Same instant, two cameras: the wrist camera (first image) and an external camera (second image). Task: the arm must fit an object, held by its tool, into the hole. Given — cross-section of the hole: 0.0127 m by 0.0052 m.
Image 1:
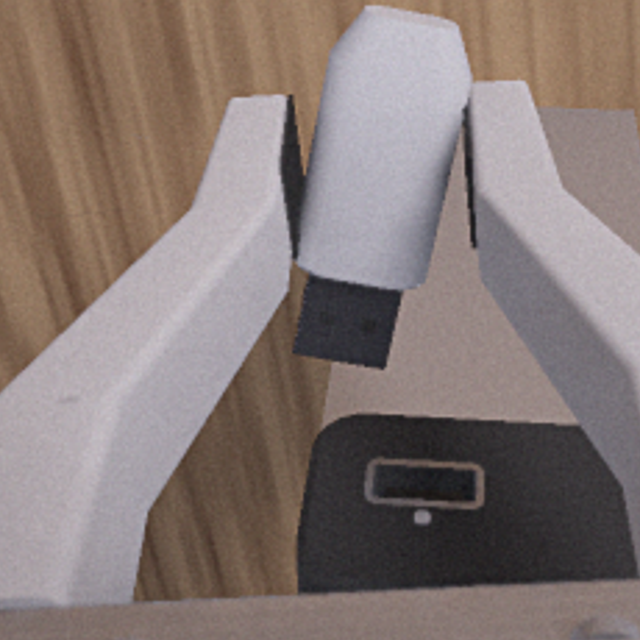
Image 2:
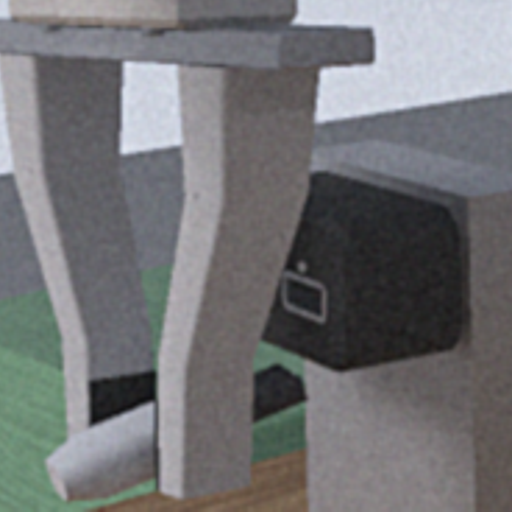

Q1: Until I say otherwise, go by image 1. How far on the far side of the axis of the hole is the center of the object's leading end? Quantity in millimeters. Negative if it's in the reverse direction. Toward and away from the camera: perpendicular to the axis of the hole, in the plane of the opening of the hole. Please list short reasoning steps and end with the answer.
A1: Image 1: leading end at (339, 354), hole at (424, 483)
Image 2: leading end at (293, 380), hole at (304, 296)
Let g be the gap along the axis, d the offset away from image 1's camera, and s the offset to the right in image 1
s ≈ -10.6 mm
In image 1 it looks 15.1 mm out along the axis: 0.67 g + 0.74 d + 0.04 s = 15.1
In image 2 it looks 14.0 mm across the axis (down is positive): 0.98 d - 0.21 s = 14.0
Solving: g = 9.9 mm, d = 12.0 mm
So: 12.0
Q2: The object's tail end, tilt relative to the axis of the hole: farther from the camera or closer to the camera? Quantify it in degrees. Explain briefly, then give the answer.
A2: If it were straight, the object would be seen about 48° from end-on
It's seen about 62° from end-on
Its tail end leans 62 - 48 = 14° farther from the camera, so its leading end points closer to the camera
So: farther, 14 degrees
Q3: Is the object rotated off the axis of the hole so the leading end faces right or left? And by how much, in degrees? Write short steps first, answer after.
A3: Leading end at (339, 354)
30 mm back along its center line: (386, 134)
If it were straight, that would be at (334, 157)
The difference has a component of 51.2 px right
At about 8.39 px/mm, that's 51.2 / 8.39 = 6.1 mm
Its tail end leans asin(6.1 / 30) = 12° that way, so its leading end points left
So: left, 12 degrees
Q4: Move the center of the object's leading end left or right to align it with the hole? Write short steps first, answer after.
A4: Leading end at (339, 354), hole at (424, 483)
Gap along the axis ≈ 9.8 mm
Pushed straight in, it lands at (340, 411)
Its miss has a component of 83.7 px left
Scale that way ≈ 7.88 px/mm
Offset = 83.7 / 7.88 = 10.6 mm
So: right
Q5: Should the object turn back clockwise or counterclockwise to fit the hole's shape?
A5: clockwise
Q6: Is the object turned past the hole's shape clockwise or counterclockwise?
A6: counterclockwise
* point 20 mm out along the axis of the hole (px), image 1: (426, 359)
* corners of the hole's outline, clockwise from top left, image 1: (374, 463), (476, 469), (476, 503), (371, 497)
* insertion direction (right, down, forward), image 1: [0.00, 0.88, 0.47]
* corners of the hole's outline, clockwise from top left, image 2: (285, 275), (322, 289), (323, 318), (286, 303)
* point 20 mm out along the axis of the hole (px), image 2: (209, 313)
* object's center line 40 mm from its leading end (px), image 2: (84, 468)
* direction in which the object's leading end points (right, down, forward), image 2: [0.90, -0.29, 0.32]
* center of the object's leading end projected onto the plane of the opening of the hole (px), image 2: (340, 371)
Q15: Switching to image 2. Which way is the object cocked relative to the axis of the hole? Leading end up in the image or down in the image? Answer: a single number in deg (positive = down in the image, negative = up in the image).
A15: -11
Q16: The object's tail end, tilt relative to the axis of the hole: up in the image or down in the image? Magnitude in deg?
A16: down, 11 degrees
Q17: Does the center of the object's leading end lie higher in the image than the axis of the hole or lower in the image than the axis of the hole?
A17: lower
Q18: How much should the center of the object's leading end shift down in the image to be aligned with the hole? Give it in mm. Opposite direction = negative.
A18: -14.1
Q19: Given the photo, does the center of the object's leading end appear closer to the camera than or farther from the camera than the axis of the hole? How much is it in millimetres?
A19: closer, 7.6 mm
